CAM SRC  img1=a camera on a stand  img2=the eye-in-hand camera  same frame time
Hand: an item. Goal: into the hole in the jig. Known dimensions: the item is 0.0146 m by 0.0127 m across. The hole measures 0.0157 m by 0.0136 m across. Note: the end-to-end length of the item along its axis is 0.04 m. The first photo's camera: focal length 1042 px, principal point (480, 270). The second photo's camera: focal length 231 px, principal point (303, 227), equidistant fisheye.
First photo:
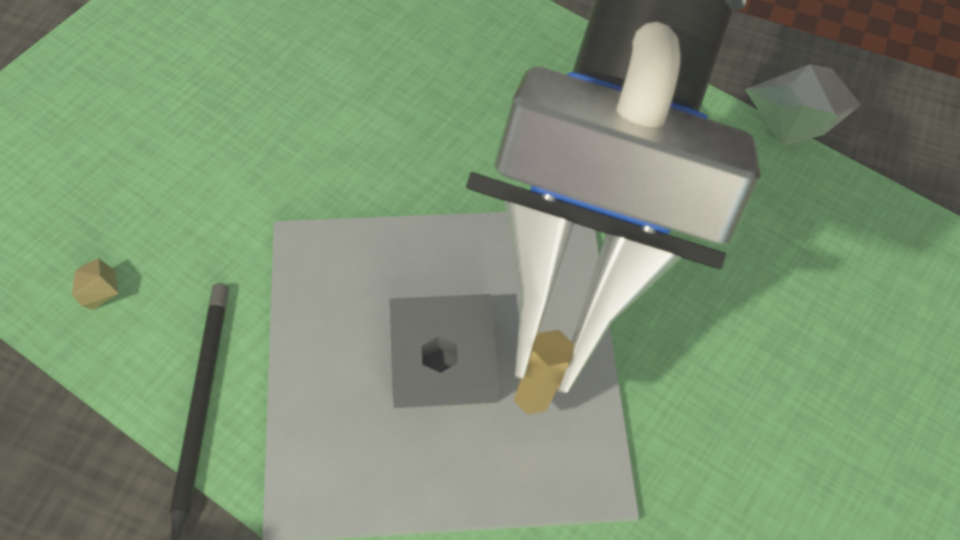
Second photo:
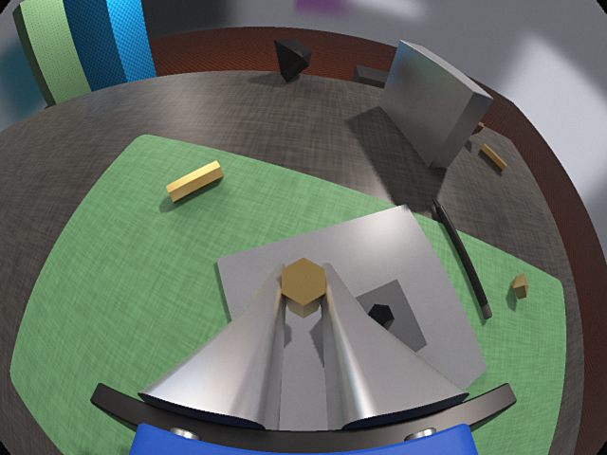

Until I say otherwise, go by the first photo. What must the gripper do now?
Swing the item's rear end 6° to the left, pivoting on its tip. Twist it 20° anticlockwise, as seen from its rear end. Shift the item 36.0 mm to the left and 15.5 mm away from the viewer. Then push it straight in.
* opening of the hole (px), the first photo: (439, 354)
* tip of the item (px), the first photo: (532, 397)
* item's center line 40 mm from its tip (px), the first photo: (553, 348)
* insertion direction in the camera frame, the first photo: [-0.03, 0.51, 0.86]
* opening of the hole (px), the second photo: (380, 317)
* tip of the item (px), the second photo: (303, 302)
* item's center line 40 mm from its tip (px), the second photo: (303, 281)
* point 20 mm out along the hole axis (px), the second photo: (399, 310)
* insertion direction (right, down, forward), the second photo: [-0.09, 0.50, 0.86]
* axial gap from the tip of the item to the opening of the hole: 2.8 mm
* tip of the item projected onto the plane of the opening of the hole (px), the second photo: (302, 304)
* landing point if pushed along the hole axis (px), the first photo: (531, 400)
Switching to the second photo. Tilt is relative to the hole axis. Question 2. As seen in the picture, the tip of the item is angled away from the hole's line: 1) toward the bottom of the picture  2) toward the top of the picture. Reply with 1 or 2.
2
